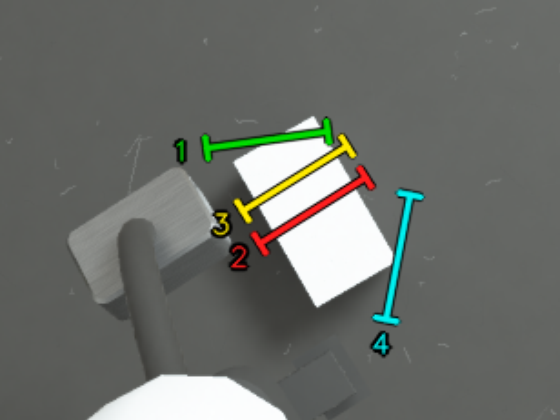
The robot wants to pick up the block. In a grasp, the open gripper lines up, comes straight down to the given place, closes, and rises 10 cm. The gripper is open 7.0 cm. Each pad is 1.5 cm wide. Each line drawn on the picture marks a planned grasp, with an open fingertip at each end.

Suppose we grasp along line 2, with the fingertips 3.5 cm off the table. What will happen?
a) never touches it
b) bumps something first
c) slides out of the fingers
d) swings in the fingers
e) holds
e
